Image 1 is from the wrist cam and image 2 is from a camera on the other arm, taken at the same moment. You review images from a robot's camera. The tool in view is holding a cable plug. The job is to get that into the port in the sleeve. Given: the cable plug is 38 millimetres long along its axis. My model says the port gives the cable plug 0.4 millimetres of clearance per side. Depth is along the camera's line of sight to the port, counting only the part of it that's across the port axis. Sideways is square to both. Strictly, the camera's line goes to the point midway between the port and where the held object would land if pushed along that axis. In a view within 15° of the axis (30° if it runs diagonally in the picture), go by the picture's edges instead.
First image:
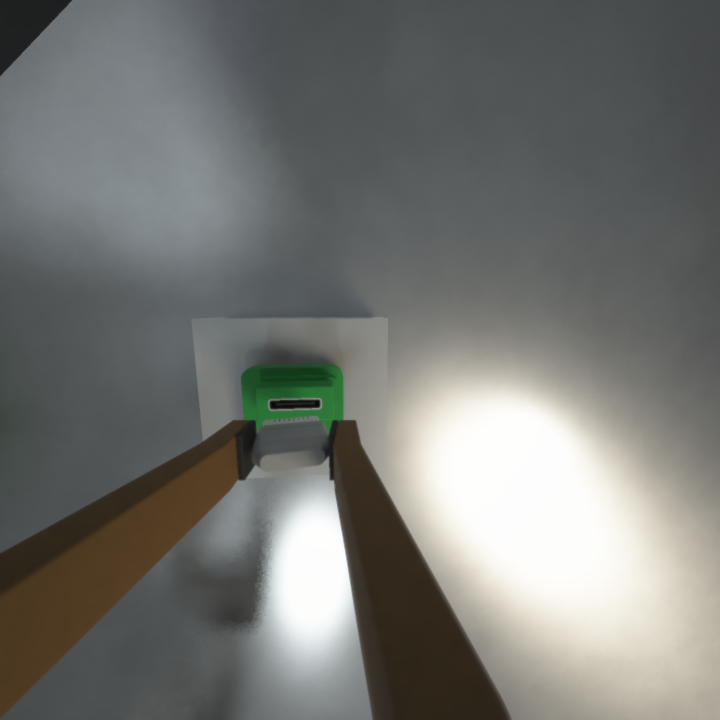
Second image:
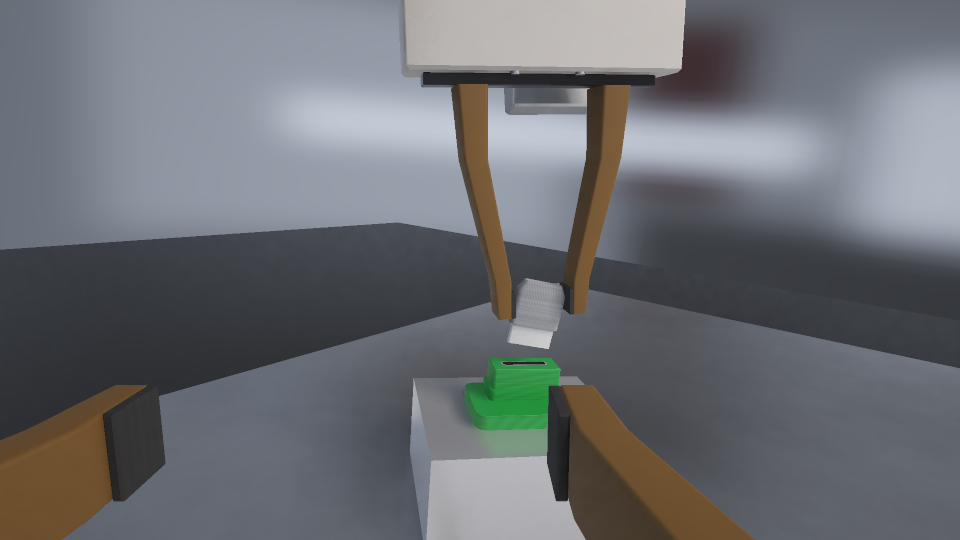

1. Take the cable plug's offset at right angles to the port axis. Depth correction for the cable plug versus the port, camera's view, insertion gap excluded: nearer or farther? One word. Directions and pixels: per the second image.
farther
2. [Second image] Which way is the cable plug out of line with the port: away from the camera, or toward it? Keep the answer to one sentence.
It is out of line toward the camera.
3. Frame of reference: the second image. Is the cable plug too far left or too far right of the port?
right
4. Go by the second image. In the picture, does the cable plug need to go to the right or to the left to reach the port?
It needs to go to the left.
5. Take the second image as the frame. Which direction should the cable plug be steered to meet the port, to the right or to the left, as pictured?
It should be steered to the left.
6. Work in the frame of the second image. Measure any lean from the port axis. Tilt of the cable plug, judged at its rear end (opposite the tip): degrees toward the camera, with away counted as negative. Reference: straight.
-3°
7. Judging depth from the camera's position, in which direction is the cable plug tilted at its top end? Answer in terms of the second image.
Away from the camera's position
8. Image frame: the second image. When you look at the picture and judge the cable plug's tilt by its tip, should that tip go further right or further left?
The tip should go further right.
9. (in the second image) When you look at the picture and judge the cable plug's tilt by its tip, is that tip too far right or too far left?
The tip is too far left.
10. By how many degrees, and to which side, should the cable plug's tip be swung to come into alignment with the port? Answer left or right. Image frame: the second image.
8 degrees, right
